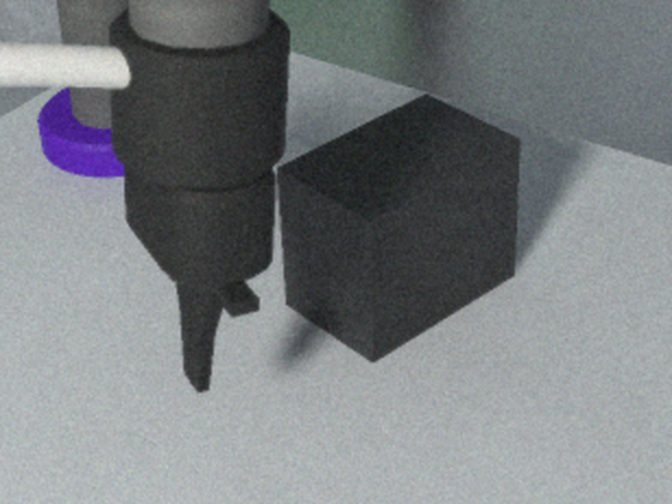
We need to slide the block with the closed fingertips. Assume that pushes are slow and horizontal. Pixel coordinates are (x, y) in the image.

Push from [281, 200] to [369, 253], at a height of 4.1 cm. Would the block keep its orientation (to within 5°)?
No

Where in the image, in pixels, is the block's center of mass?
[400, 223]

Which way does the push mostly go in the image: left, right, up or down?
right
